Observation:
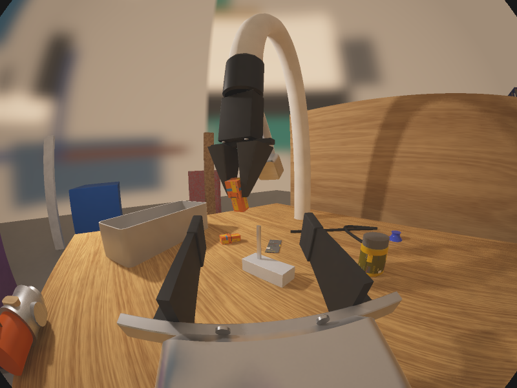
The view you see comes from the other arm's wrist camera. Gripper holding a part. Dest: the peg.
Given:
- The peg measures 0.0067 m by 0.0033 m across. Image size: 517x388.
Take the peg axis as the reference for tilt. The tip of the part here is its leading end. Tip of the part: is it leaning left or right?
Right.

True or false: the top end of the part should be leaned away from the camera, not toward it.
True

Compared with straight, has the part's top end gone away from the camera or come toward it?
Toward

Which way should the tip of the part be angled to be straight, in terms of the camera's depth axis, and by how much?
Toward the camera, 11.0°

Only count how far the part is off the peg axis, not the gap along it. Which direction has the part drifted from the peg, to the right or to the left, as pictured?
It has drifted to the left.

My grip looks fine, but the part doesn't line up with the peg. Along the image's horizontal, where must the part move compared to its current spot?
To the right of it.

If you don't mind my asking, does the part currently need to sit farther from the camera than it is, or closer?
farther

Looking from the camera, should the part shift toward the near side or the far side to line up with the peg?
Far side

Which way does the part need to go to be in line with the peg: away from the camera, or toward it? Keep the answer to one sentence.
It needs to go away from the camera.
